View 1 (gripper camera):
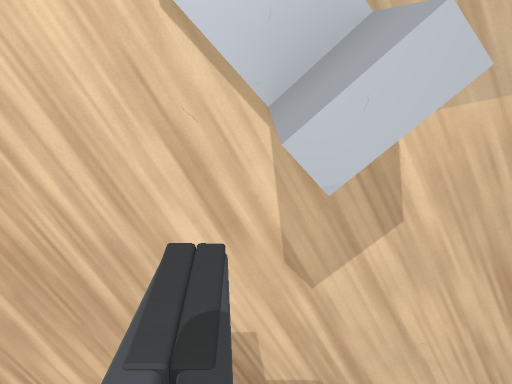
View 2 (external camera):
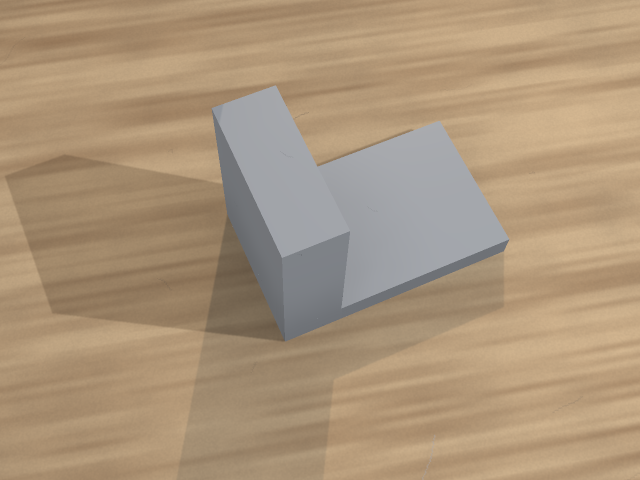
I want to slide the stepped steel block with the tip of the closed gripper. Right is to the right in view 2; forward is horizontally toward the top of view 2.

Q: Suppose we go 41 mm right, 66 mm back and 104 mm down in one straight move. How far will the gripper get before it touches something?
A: About 39 mm
